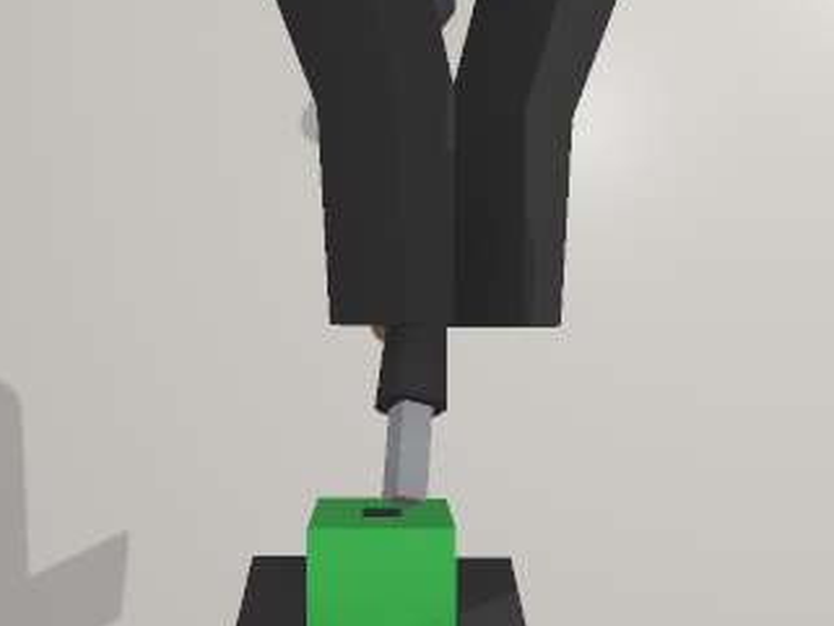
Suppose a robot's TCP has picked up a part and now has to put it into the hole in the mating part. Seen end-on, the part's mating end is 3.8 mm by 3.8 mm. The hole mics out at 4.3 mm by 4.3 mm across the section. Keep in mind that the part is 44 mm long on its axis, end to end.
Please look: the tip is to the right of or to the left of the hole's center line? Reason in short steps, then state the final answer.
Tip at (404, 501), hole at (381, 512)
Gap along the axis ≈ 1.3 mm
Pushed straight in, it lands at (404, 512)
Its miss has a component of 22.3 px right
Scale that way ≈ 8.95 px/mm
Offset = 22.3 / 8.95 = 2.5 mm
So: Right
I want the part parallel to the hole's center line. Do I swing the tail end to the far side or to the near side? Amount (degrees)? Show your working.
If it were straight, the part would be seen about 78° from end-on
It's seen about 105° from end-on
Its tail end leans 105 - 78 = 27° to the far side, so its tip points to the near side
So: 27° to the near side
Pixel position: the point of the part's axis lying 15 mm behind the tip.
(412, 377)
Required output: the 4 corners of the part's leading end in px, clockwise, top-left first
(381, 501), (396, 494), (427, 501), (411, 507)
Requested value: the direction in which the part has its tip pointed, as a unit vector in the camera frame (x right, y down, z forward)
[-0.08, 0.91, -0.42]
